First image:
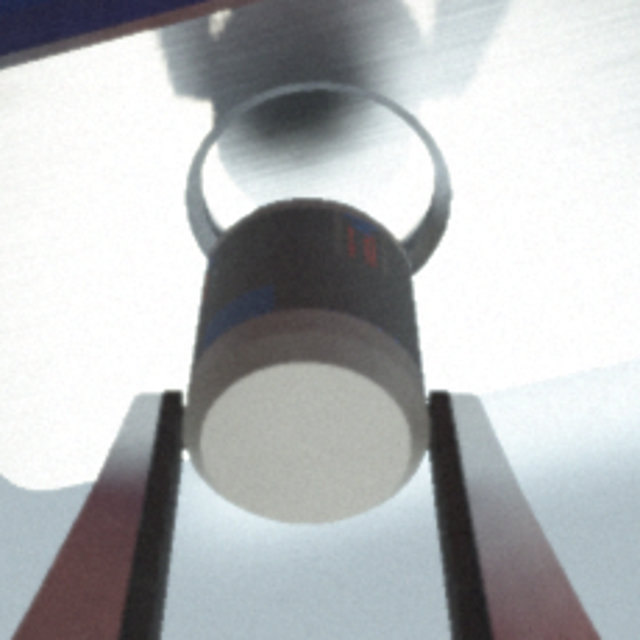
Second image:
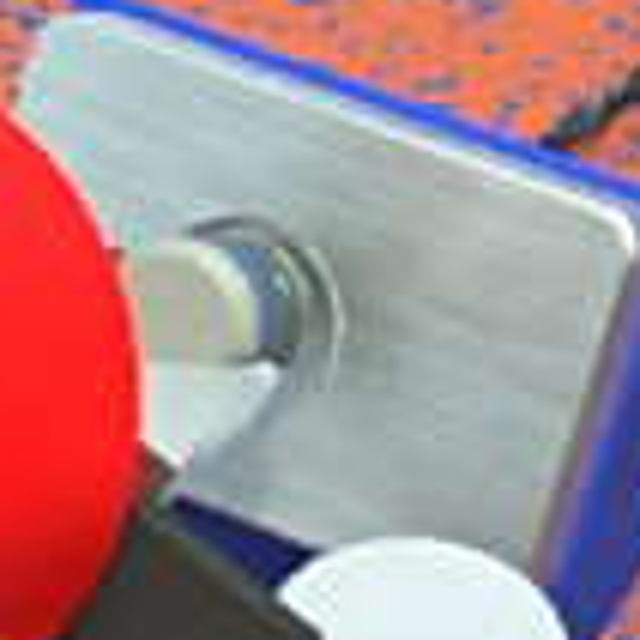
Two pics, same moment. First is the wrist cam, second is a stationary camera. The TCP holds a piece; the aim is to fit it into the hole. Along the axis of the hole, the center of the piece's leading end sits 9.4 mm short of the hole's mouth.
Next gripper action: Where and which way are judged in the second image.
Shift the piece 2.0 mm down in the image and 3.8 mm away from the camera. Then push it straight in.
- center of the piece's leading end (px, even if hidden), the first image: (308, 276)
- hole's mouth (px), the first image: (318, 201)
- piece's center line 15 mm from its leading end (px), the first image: (306, 363)
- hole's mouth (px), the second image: (240, 324)
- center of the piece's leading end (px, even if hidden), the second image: (237, 312)
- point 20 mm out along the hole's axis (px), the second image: (188, 334)
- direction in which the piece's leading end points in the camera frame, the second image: [0.36, -0.13, 0.92]
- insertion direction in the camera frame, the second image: [0.37, -0.12, 0.92]
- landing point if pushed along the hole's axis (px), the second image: (261, 307)
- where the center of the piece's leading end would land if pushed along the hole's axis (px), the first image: (308, 230)
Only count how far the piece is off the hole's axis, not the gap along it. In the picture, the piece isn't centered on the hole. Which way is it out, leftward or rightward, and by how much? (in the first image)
Leftward, 1.3 mm
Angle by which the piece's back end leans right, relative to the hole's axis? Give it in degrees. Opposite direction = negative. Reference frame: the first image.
-1
